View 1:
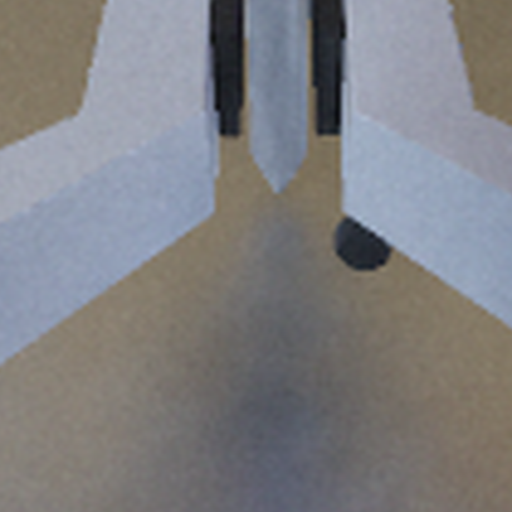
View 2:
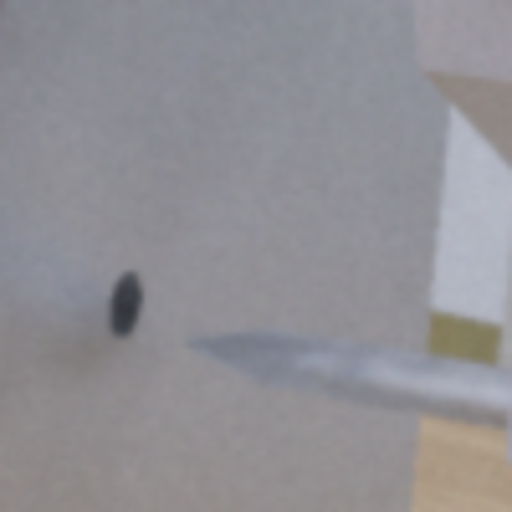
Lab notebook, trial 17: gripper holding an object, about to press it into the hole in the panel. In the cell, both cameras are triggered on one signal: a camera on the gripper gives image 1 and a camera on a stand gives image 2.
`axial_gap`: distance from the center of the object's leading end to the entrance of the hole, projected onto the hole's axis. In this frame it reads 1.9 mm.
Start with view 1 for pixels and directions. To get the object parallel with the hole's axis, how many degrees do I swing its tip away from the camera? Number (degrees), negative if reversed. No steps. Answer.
0.9
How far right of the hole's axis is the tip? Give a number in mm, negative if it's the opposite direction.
-8
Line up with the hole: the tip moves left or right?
right
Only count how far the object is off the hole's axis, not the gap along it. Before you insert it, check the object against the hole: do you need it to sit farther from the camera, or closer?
Closer
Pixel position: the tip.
(279, 190)
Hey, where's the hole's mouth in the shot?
(363, 241)
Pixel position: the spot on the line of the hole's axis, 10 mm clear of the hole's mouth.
(368, 191)
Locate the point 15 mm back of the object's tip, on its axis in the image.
(278, 107)
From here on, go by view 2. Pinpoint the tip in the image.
(187, 342)
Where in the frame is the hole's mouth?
(125, 304)
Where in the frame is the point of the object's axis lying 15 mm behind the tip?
(343, 370)
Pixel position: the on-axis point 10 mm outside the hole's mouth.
(230, 321)
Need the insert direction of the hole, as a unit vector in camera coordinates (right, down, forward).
[-0.83, -0.19, 0.53]
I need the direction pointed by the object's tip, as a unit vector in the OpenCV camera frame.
[-0.83, -0.20, 0.52]
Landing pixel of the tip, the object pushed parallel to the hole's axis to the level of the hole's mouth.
(168, 339)
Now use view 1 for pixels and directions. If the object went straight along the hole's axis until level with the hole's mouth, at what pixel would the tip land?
(279, 199)
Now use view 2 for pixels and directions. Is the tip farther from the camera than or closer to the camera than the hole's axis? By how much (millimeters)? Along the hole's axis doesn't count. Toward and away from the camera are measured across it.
9 mm farther
